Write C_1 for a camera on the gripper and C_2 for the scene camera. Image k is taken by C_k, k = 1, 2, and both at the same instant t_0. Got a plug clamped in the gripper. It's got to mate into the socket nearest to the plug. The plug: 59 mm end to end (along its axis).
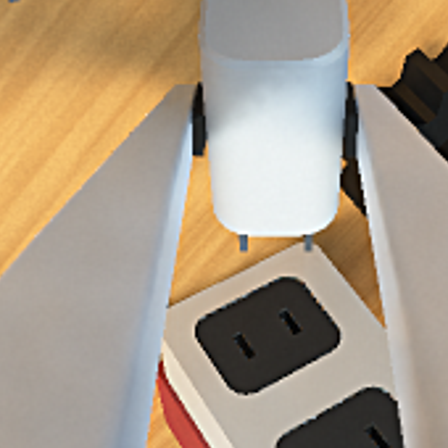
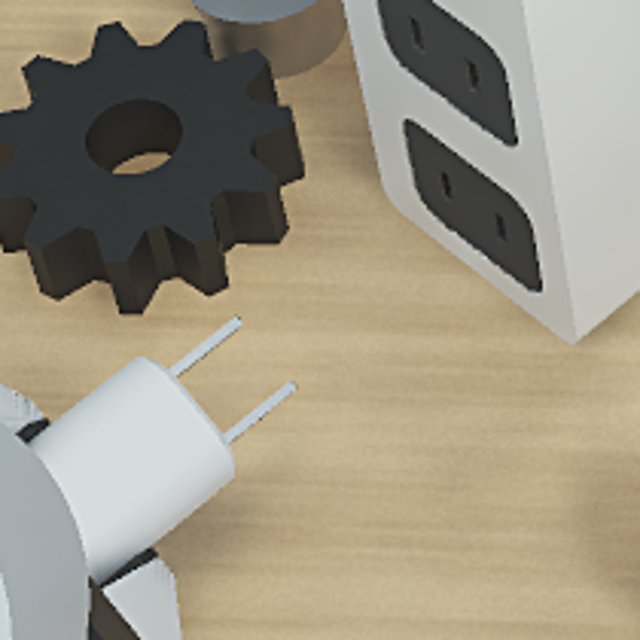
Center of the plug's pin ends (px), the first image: [275, 239]
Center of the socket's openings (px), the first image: [267, 333]
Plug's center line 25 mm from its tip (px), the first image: [275, 157]
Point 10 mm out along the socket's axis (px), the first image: [267, 311]
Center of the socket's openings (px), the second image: [472, 207]
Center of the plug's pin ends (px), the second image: [264, 355]
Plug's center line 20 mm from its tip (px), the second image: [163, 435]
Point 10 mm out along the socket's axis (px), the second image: [425, 244]
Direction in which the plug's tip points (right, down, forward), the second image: [0.70, -0.57, 0.42]
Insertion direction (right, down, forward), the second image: [0.70, -0.57, 0.42]
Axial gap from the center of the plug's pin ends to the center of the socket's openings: 42.6 mm
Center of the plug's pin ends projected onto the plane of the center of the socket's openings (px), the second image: [469, 192]
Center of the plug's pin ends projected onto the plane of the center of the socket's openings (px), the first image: [275, 345]

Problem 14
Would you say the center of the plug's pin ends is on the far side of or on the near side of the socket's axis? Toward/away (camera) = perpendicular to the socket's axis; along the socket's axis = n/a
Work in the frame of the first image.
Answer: Near side

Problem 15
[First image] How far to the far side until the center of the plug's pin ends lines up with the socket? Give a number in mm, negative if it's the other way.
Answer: 3.4

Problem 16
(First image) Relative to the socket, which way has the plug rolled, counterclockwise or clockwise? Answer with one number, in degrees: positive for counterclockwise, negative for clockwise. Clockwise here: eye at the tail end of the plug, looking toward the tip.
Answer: -32

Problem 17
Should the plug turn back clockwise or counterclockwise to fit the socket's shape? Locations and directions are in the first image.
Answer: counterclockwise

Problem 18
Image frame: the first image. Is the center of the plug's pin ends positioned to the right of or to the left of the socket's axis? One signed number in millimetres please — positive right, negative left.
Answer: 1.9

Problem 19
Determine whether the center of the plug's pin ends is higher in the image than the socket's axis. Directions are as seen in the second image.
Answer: Yes
